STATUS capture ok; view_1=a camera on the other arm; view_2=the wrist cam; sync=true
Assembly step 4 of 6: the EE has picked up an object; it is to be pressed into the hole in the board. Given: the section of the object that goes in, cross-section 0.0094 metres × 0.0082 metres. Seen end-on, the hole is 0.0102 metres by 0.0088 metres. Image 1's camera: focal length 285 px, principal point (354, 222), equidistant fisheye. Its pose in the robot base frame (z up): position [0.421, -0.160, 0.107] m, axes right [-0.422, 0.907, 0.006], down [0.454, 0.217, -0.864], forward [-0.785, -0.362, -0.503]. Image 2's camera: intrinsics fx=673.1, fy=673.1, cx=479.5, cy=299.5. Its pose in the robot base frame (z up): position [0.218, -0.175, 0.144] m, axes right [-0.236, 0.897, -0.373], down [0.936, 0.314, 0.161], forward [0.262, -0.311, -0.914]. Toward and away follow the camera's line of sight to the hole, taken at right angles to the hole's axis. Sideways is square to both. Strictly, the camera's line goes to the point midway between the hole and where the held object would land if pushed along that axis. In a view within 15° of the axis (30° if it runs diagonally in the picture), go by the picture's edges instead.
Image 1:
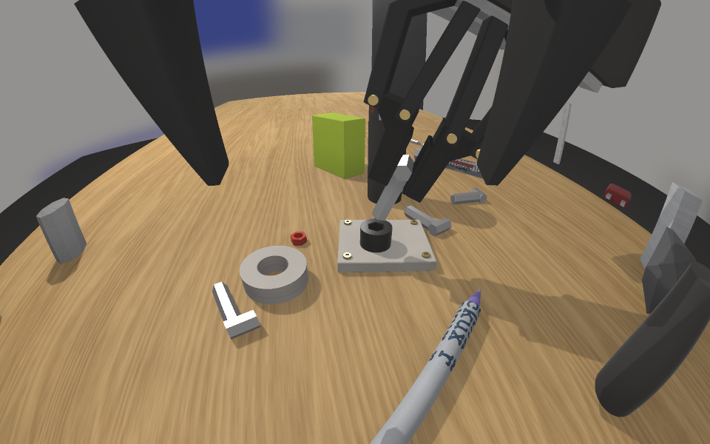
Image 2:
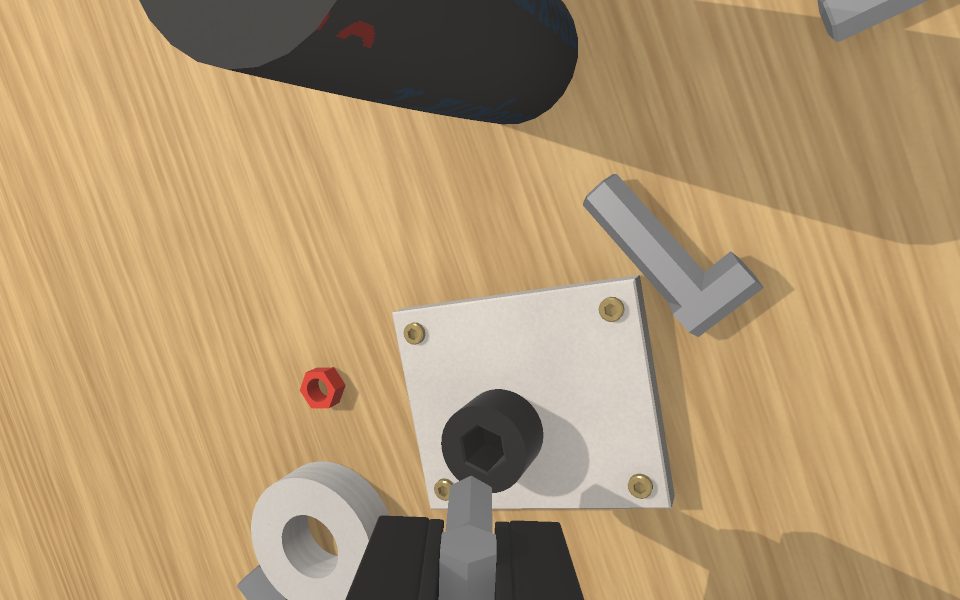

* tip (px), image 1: (378, 216)
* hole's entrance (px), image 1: (376, 226)
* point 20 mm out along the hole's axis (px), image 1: (377, 195)
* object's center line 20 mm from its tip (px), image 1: (393, 187)
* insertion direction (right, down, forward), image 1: [-0.01, 0.86, 0.50]
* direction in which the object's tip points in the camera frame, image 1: [-0.35, 0.73, 0.59]
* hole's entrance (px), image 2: (482, 449)
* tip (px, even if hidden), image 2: (470, 495)
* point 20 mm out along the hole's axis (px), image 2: (442, 489)
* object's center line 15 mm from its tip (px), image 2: (468, 541)
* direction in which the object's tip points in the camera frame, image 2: [0.01, -0.25, 0.97]
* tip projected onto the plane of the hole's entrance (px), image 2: (489, 475)
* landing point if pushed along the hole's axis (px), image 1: (377, 231)

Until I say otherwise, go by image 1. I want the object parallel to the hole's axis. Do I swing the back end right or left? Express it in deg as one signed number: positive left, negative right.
+21.0

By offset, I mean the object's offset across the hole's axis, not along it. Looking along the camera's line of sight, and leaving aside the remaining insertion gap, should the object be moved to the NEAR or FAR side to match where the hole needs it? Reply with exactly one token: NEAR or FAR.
FAR

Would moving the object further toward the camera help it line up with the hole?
No

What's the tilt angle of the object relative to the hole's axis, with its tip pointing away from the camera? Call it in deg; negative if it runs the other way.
+6.8

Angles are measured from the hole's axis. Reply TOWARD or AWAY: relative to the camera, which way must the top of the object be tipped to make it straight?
AWAY

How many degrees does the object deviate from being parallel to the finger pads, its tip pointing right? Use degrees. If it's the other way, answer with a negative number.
0.0

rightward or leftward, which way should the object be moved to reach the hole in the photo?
leftward

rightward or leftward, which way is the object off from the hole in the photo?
rightward

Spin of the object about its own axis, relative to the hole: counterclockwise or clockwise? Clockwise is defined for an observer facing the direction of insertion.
clockwise

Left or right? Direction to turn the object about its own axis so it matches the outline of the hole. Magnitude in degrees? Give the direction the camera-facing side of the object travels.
14.2° right
